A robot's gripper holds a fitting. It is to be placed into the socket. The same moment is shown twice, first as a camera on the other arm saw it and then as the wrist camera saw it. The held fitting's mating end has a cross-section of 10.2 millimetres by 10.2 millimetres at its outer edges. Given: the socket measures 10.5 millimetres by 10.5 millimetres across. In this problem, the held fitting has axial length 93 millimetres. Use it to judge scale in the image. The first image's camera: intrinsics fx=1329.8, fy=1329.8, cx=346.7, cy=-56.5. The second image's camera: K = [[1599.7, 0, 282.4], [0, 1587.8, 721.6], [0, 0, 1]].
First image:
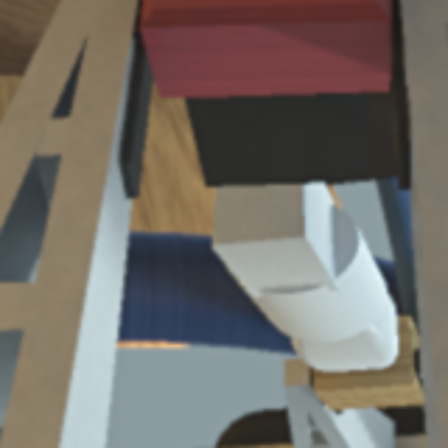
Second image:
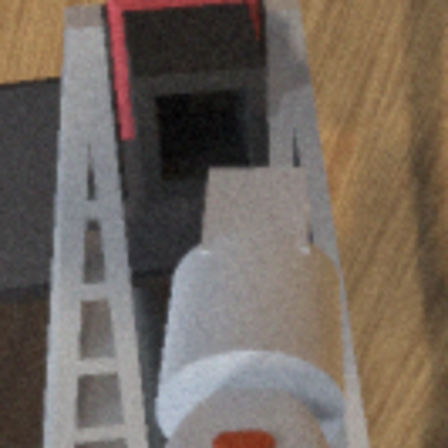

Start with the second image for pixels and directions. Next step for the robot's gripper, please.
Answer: Tilt the fitting's tail end 7° right and 7° farther from the camera, pivoting on its tip. Move the fitting 4.1 mm left. Then push it straight in.

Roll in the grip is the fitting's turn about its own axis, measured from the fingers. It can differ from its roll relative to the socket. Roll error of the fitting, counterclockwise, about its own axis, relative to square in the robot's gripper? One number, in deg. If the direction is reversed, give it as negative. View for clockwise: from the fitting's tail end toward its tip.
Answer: 0
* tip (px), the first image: [259, 196]
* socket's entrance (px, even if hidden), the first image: [287, 111]
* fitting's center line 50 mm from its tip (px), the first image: [334, 311]
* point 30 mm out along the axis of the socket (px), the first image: [301, 236]
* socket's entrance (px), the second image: [204, 136]
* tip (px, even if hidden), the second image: [260, 212]
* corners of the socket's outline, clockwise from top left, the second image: [155, 96], [246, 88], [250, 174], [162, 182]
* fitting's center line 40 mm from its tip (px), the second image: [251, 395]
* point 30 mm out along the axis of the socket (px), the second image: [233, 268]
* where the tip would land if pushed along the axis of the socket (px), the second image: [238, 131]
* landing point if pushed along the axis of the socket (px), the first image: [244, 110]

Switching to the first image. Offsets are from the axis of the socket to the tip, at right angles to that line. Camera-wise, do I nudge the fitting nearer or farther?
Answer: nearer

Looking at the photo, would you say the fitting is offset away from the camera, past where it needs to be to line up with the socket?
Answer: Yes

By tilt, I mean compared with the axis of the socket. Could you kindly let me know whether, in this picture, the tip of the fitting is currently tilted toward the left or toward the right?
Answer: The tip is tilted toward the left.
